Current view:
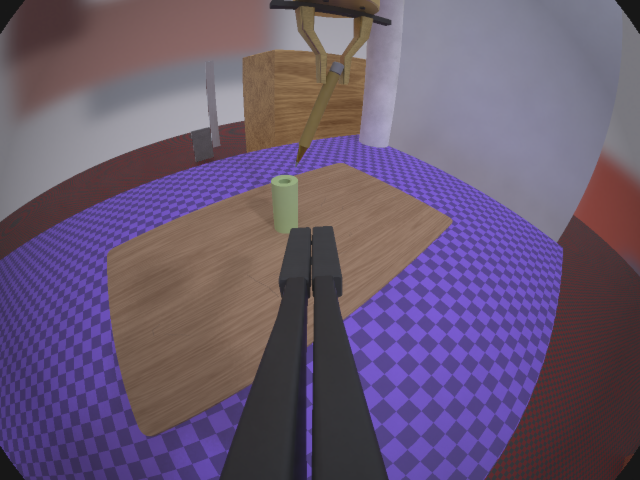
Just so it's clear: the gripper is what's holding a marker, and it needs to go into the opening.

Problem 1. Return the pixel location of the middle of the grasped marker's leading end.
(295, 167)
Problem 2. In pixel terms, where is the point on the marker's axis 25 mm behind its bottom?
(304, 143)
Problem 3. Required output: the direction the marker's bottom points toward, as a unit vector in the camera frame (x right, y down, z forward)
[-0.37, 0.80, 0.47]
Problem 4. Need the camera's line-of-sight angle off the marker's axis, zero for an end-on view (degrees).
76
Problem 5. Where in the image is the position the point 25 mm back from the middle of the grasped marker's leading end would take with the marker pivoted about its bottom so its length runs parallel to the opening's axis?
(295, 142)
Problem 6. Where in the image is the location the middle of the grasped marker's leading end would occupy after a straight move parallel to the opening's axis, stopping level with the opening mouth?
(295, 174)
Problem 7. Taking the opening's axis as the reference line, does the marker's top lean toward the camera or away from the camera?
Away
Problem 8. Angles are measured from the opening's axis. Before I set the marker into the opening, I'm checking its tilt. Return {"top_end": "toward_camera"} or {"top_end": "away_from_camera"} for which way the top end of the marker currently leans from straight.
{"top_end": "away_from_camera"}
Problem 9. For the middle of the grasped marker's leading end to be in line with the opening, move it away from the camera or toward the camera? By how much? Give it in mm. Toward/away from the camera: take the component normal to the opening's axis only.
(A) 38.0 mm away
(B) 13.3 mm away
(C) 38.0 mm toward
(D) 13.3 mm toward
D
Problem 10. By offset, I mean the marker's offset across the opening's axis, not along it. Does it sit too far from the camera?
Yes.
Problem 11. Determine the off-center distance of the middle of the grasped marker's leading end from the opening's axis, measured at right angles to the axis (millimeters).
17.1
